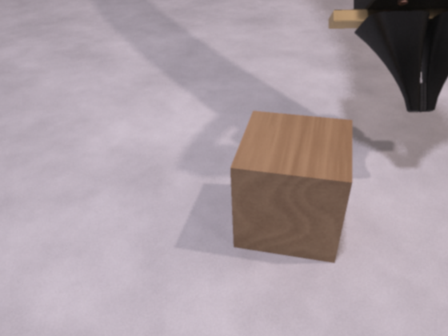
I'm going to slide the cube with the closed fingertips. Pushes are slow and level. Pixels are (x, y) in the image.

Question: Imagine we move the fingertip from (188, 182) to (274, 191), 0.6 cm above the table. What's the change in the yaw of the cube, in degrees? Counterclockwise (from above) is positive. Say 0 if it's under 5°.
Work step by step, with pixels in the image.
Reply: In the image, it goes mostly right.
The center of mass is at (292, 184). Projected to the push's height, it's at (289, 212).
The push's line passes above the center of mass.
Pushing right, above the center of mass, turns it clockwise.
Answer: -30
